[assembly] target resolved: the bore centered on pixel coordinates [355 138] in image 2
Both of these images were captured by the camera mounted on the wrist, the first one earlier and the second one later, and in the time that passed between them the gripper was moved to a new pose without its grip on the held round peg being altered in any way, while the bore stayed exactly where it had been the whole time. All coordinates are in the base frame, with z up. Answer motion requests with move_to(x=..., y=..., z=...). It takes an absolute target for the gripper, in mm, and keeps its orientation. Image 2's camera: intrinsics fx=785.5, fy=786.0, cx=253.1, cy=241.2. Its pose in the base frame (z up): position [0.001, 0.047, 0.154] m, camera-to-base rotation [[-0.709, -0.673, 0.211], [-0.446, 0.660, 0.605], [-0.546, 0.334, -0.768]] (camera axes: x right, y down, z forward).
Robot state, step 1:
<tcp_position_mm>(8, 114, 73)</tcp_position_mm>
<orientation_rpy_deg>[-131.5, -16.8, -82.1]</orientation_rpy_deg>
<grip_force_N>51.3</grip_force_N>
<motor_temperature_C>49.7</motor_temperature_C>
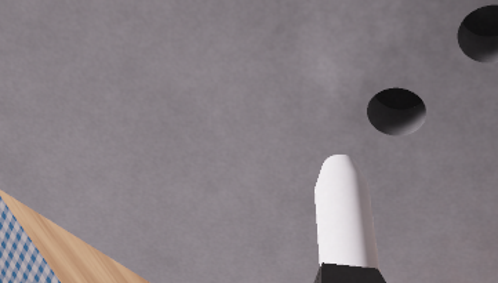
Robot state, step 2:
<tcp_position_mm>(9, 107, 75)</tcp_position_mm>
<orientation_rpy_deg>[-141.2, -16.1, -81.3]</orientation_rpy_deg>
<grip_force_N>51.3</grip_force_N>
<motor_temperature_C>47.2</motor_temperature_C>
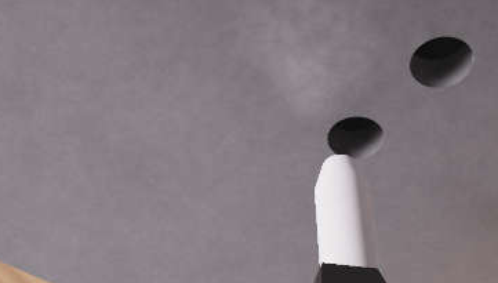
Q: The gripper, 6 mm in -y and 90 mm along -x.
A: move_to(x=-81, y=101, z=75)
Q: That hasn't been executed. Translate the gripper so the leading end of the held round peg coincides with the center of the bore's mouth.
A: move_to(x=11, y=105, z=68)
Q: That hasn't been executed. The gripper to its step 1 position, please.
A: move_to(x=8, y=114, z=73)
